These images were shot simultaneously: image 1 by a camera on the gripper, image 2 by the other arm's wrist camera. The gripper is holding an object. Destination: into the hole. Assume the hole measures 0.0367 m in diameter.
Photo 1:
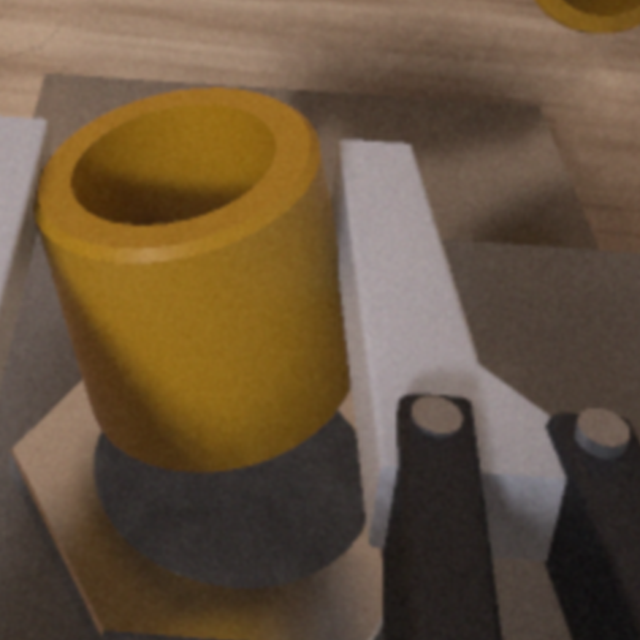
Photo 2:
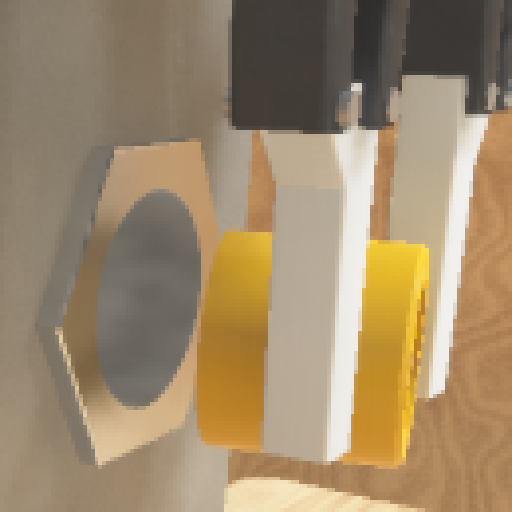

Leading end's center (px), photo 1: (221, 364)
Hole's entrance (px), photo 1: (233, 465)
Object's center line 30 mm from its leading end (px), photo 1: (175, 173)
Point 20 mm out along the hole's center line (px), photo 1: (244, 345)
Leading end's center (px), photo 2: (219, 339)
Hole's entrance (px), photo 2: (151, 300)
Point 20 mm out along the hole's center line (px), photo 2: (261, 316)
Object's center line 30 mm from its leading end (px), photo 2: (404, 356)
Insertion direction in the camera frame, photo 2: [-0.84, -0.19, 0.50]
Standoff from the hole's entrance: 11.9 mm
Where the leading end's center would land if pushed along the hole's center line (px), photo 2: (156, 329)
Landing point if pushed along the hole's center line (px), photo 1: (216, 433)
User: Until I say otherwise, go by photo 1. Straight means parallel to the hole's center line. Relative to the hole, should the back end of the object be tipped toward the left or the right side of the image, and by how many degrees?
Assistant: Toward the right side, 14 degrees
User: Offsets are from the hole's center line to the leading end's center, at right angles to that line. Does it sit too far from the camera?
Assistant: Yes.
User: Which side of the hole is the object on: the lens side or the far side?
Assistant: the far side
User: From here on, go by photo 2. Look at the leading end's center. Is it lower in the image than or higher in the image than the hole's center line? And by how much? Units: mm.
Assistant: Lower, 4.7 mm
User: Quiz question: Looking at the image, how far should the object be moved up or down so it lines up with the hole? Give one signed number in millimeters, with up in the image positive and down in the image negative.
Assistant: +4.7 mm
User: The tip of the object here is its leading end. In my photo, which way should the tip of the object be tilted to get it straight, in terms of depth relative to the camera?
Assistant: Away from the camera
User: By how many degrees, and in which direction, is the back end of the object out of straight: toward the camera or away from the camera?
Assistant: 14°, away from the camera
